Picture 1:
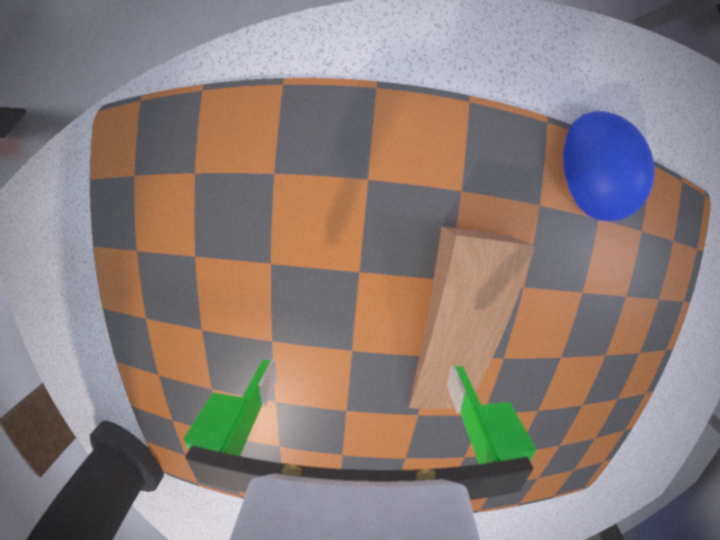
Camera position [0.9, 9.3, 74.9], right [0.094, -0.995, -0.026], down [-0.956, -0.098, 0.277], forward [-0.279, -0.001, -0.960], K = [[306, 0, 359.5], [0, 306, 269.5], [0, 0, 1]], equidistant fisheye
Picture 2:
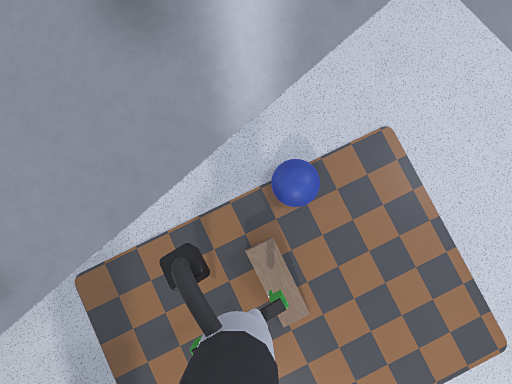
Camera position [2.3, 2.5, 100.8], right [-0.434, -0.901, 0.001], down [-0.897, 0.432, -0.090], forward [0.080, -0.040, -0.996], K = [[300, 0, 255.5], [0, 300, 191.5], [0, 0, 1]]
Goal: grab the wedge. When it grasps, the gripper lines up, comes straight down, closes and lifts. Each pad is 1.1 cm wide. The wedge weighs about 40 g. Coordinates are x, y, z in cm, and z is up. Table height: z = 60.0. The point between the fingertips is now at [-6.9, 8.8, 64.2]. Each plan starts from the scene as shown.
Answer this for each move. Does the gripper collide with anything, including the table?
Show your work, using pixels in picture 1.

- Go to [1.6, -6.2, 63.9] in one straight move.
Path of the gripper's tip: [362, 375] to [662, 226]
Height above the table: 4.2 cm to 3.9 cm
Nothing is in the way.
Answer: No

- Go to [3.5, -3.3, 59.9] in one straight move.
Path of the gripper's tip: [362, 375] to [588, 175]
Height above the table: 4.2 cm to -0.1 cm
After 9.6 cm, a finger hits the wedge at [447, 249].
Answer: Yes
